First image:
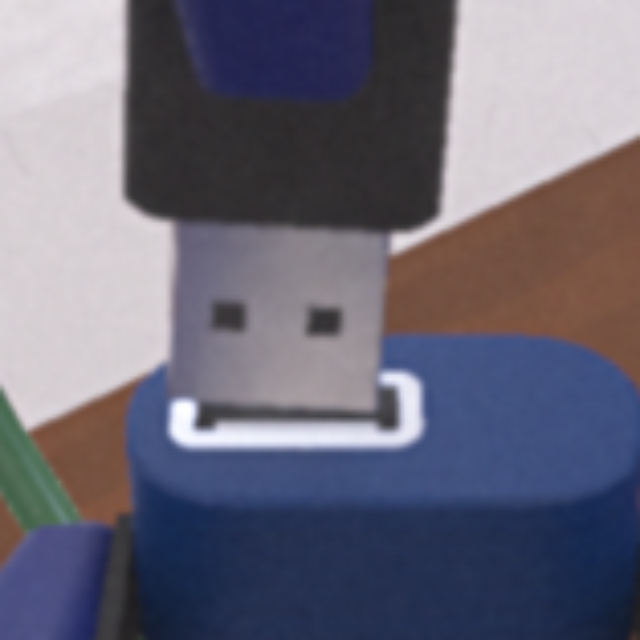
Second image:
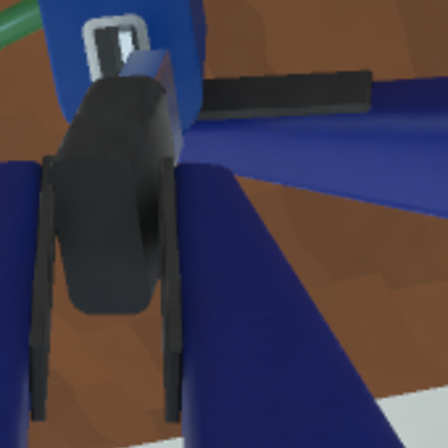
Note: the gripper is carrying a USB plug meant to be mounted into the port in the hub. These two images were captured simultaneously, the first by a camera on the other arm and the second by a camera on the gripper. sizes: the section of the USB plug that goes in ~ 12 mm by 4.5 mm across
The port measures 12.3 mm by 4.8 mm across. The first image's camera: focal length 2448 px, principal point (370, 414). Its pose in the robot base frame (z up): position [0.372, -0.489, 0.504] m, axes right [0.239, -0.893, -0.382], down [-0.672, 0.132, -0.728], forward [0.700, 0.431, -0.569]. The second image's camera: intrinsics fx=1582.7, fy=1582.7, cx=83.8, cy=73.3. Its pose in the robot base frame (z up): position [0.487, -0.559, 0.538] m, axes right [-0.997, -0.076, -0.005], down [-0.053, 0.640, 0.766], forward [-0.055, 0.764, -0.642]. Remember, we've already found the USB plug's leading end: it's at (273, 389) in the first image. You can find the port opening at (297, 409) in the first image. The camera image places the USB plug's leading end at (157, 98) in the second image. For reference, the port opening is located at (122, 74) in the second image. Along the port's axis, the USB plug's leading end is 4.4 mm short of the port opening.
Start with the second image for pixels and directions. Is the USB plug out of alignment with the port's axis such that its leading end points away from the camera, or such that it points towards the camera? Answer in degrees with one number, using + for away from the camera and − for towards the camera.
2
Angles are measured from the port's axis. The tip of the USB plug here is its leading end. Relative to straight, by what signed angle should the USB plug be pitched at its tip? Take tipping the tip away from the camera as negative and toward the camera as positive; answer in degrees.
+2°
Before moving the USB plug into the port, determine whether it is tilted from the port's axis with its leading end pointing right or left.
Right
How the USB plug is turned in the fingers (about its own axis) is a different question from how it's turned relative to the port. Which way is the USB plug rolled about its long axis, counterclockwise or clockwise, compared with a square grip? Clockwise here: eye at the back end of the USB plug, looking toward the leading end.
Counterclockwise
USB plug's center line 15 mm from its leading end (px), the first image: (285, 146)
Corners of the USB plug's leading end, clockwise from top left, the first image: (171, 364), (378, 375), (378, 414), (165, 403)
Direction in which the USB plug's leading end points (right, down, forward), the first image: [-0.06, 0.86, 0.50]
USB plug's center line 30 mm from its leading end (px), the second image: (99, 238)
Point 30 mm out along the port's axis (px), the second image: (99, 222)
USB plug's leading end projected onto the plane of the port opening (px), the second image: (159, 79)
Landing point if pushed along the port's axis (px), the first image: (275, 450)
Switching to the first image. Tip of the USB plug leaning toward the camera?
Yes
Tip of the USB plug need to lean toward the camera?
No
